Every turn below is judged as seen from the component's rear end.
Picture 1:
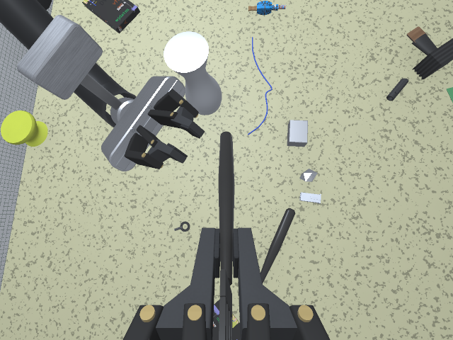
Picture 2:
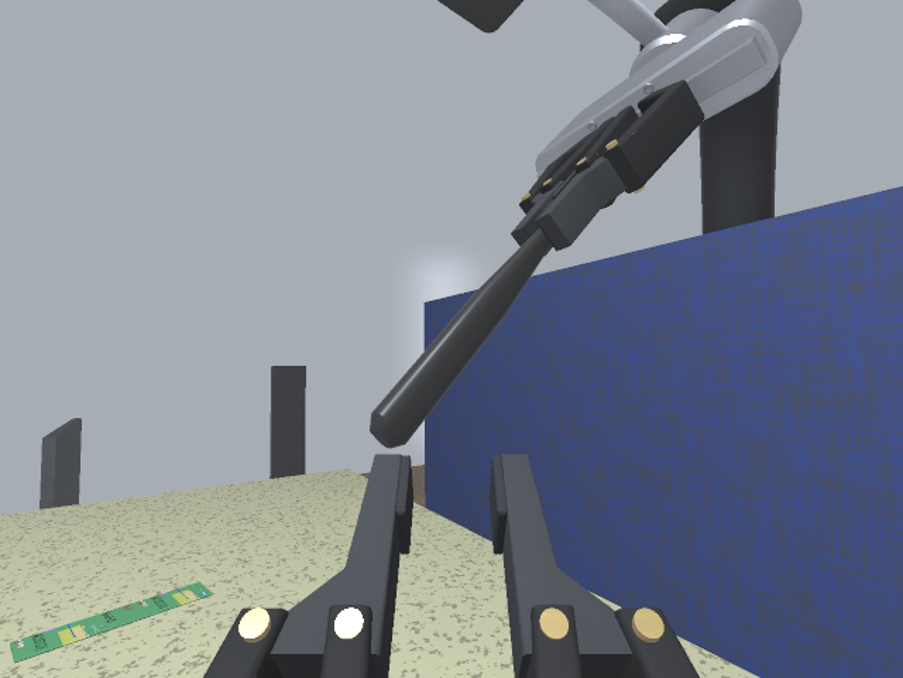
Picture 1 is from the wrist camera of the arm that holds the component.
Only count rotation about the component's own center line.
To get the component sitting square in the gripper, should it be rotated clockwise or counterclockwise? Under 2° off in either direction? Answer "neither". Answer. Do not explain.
Clockwise
